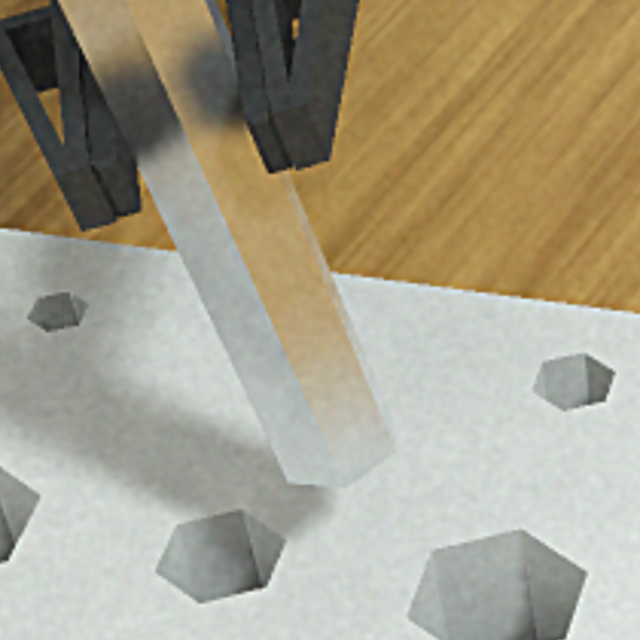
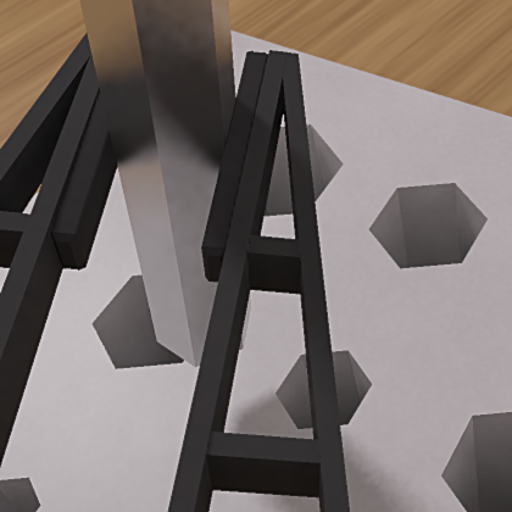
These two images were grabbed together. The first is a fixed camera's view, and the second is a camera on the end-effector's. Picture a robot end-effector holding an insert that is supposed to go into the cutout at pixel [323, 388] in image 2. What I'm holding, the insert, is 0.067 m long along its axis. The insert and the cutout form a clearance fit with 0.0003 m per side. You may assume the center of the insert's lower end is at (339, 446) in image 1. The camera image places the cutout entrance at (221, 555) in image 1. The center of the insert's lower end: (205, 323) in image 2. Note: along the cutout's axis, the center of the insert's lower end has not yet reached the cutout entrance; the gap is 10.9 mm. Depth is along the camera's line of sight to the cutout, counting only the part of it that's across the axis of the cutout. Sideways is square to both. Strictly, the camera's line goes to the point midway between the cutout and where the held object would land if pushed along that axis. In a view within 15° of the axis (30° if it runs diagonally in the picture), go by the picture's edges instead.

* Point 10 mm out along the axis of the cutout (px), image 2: (310, 339)
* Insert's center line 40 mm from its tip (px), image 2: (166, 61)
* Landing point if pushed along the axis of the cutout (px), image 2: (227, 377)
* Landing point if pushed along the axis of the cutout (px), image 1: (360, 545)

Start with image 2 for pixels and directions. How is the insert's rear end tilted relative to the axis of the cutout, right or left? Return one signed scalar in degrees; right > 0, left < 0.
7

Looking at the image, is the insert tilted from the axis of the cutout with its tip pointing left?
Yes

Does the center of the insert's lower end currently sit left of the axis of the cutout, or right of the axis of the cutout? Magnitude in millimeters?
Left, 9 mm

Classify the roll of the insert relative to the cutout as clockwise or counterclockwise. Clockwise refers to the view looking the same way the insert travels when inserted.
Counterclockwise

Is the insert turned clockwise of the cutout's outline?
No.

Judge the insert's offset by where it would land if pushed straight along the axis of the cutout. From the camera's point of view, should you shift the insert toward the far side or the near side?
The near side

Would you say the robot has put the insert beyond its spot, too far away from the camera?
Yes

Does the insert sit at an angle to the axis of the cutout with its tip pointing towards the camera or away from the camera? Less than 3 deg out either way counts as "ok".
Away
